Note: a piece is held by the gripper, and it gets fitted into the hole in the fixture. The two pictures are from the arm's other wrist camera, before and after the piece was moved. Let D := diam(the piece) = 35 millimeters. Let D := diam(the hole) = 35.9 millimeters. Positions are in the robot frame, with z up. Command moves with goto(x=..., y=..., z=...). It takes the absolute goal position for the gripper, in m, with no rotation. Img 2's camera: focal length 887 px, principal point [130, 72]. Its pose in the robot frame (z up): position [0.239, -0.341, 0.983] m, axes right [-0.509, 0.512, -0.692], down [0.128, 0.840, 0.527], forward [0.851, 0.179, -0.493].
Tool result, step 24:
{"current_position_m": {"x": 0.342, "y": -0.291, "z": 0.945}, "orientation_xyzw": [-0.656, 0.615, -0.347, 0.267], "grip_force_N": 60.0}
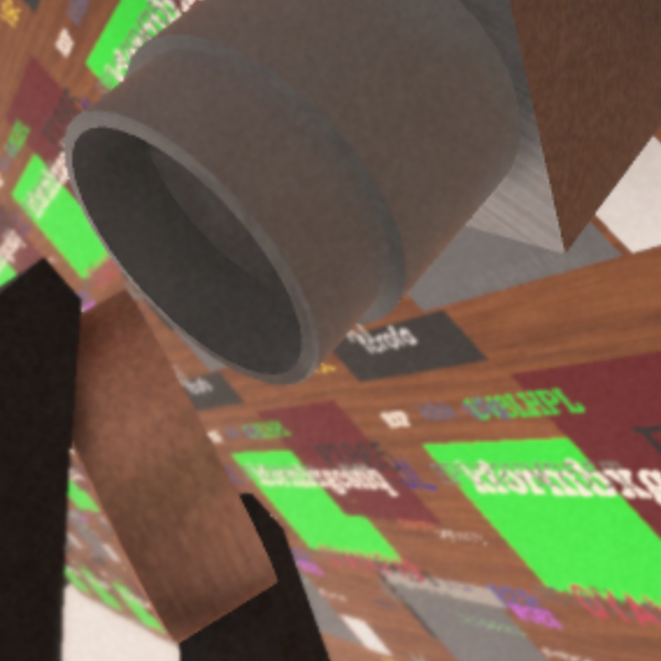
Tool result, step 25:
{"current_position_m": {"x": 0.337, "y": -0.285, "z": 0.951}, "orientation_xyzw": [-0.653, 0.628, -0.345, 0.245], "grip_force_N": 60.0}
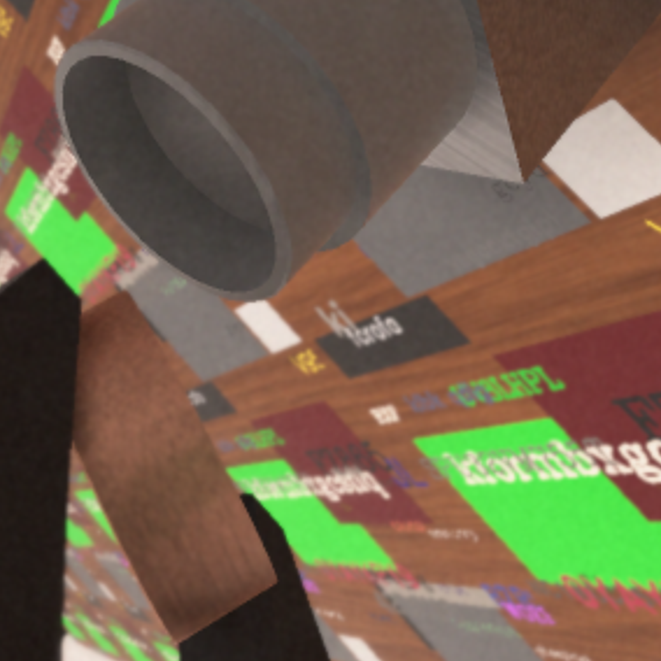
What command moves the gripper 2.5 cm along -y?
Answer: goto(x=0.337, y=-0.310, z=0.951)
